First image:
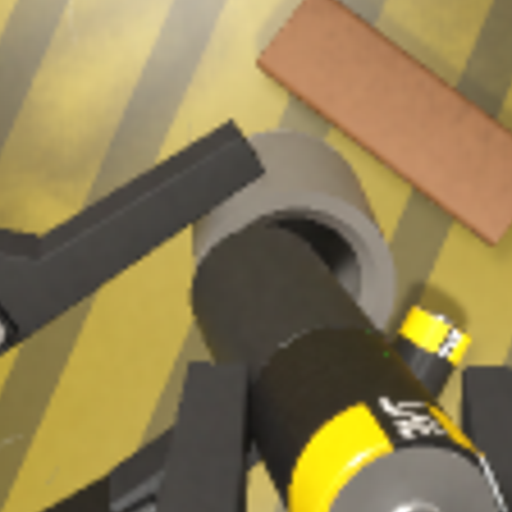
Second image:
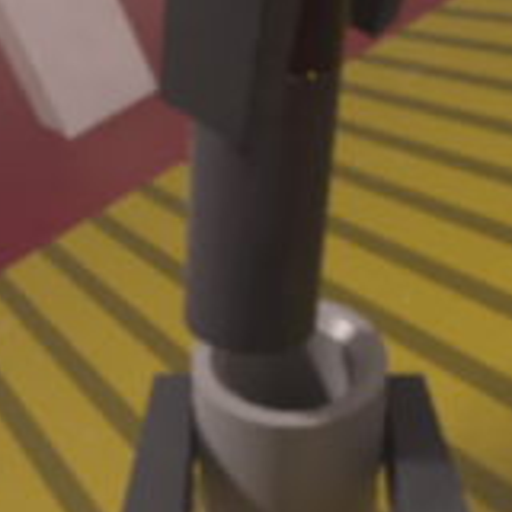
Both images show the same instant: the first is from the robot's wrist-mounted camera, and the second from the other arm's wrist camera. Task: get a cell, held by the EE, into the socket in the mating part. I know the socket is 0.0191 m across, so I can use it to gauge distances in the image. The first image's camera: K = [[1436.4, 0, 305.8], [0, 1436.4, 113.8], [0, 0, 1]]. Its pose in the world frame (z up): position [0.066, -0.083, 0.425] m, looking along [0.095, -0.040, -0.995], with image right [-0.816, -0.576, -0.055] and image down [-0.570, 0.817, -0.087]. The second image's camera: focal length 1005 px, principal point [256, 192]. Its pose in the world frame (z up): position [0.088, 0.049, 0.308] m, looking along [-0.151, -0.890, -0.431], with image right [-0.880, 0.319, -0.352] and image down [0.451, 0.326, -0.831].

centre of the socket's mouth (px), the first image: [295, 287]
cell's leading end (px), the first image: [258, 291]
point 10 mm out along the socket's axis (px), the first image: [301, 314]
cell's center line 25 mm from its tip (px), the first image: [303, 363]
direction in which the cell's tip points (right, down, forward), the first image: [-0.24, -0.21, 0.95]
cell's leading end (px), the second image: [249, 321]
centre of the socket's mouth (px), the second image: [289, 355]
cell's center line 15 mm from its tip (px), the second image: [256, 221]
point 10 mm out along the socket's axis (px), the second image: [290, 300]
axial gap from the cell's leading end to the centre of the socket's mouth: 0.0089 m
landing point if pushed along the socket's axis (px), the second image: [250, 370]
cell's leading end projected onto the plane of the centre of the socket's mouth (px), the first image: [254, 268]
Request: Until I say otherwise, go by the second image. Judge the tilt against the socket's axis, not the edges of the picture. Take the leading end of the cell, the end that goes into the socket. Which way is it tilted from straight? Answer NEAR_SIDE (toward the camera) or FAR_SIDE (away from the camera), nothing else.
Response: NEAR_SIDE
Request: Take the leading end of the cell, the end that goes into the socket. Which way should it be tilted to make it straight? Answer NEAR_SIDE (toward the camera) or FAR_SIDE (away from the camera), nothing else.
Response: FAR_SIDE
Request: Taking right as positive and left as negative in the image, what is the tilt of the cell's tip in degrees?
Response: -4°
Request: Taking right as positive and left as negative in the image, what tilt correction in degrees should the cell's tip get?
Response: 4°
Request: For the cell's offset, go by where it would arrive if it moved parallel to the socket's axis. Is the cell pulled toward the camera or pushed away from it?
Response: pulled
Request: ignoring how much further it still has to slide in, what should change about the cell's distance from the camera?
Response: make it farther
